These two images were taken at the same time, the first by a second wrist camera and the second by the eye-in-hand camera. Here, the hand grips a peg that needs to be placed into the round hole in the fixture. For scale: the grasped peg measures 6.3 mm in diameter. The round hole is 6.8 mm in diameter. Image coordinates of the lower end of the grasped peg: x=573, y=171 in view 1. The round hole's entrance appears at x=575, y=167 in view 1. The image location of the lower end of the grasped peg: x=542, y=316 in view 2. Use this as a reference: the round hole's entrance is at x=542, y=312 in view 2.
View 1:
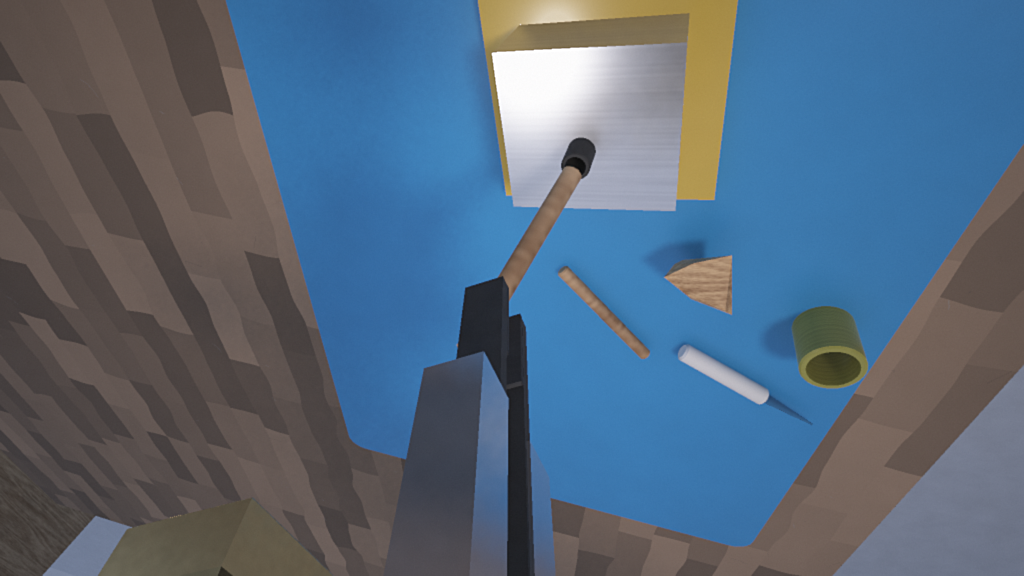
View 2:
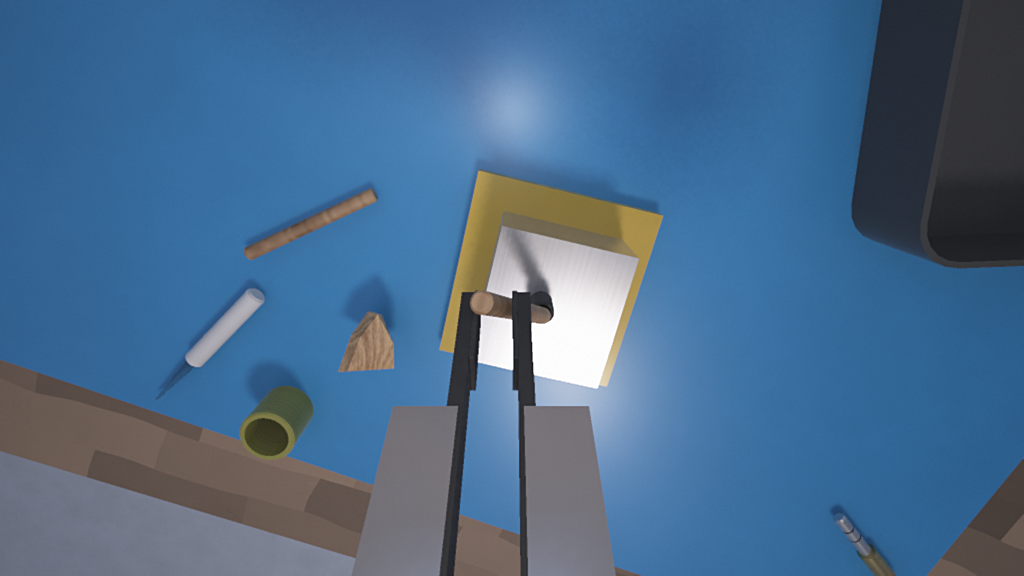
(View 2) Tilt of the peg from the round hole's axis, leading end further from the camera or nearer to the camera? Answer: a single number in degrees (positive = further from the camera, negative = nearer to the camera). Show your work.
Leading end at x=542, y=316
50 mm back along its center line: x=500, y=306
If it were straight, that would be at x=552, y=380
The difference has a component of 71.1 px nearer to the camera
At about 3.29 px/mm, that's 71.1 / 3.29 = 21.6 mm
Its back end leans asin(21.6 / 50) = 26° that way, so its leading end points further from the camera
Final answer: 26

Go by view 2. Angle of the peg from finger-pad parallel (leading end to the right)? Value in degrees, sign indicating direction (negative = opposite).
17

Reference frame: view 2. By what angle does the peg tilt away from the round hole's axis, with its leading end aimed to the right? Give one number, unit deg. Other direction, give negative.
13
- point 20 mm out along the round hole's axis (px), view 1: x=563, y=198
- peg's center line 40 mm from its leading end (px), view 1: x=511, y=276
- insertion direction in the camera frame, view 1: [0.26, -0.62, 0.74]
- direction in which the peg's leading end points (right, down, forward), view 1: [0.48, -0.81, 0.33]
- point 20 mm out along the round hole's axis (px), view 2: x=545, y=333
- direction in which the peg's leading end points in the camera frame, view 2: [0.29, 0.10, 0.95]
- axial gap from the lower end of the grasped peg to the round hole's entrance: 3.3 mm
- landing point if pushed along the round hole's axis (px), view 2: x=542, y=312
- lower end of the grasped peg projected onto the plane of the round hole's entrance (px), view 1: x=575, y=167
